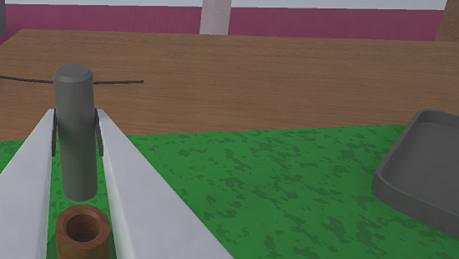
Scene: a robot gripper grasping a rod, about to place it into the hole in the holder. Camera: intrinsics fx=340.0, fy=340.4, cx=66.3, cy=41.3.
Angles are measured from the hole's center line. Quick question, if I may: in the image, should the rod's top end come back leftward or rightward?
It should come back 2° rightward.

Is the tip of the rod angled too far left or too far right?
Too far right

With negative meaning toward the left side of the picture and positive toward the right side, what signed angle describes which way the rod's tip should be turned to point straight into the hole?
-2°

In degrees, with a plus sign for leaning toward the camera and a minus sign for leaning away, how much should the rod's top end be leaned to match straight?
-2°
